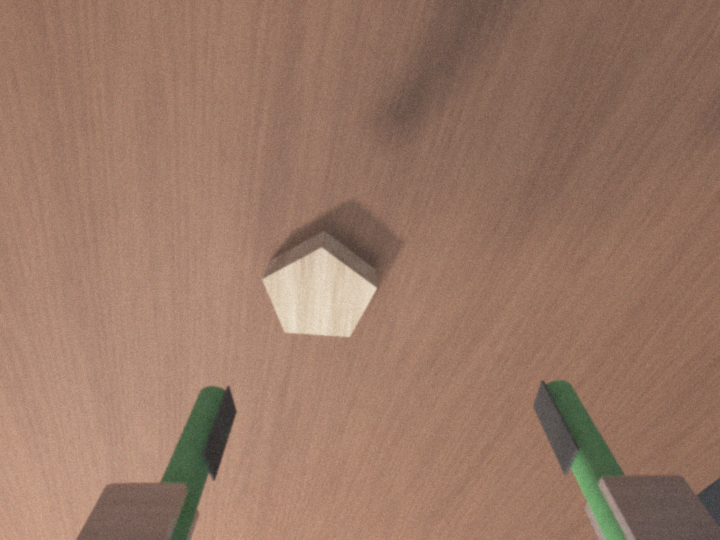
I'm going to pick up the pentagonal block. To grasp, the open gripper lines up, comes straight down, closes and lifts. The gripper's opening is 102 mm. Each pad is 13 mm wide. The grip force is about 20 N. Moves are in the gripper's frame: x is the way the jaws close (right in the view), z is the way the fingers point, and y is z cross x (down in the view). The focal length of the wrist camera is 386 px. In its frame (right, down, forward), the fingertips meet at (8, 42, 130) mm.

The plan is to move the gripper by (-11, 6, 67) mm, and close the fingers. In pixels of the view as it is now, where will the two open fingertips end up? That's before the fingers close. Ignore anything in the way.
(250, 295) and (457, 291)

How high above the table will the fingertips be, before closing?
4 mm

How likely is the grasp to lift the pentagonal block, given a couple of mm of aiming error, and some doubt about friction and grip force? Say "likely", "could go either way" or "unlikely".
likely
